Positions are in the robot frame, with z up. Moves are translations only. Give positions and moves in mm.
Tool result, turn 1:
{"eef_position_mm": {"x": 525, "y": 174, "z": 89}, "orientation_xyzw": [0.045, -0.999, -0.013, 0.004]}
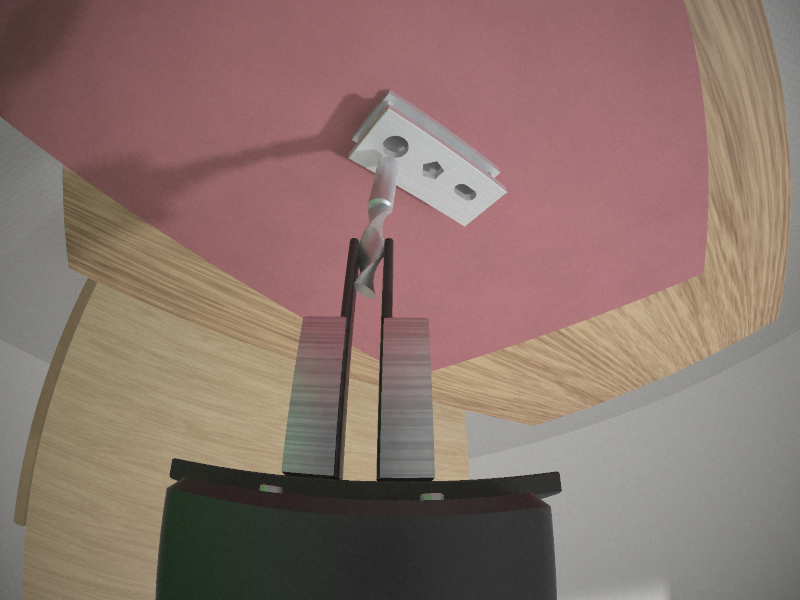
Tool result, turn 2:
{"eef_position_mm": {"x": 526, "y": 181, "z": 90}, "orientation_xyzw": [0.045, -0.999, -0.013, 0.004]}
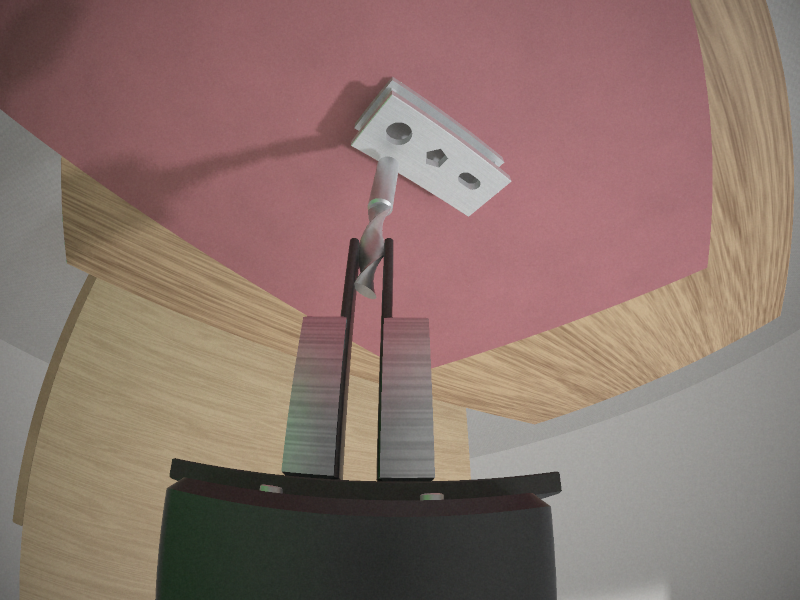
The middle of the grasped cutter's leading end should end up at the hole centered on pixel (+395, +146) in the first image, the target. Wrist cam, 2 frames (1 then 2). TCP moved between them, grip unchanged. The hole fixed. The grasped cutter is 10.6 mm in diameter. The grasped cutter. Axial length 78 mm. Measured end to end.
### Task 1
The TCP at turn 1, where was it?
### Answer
{"x": 525, "y": 174, "z": 89}

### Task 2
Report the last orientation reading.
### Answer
[0.045, -0.999, -0.013, 0.004]
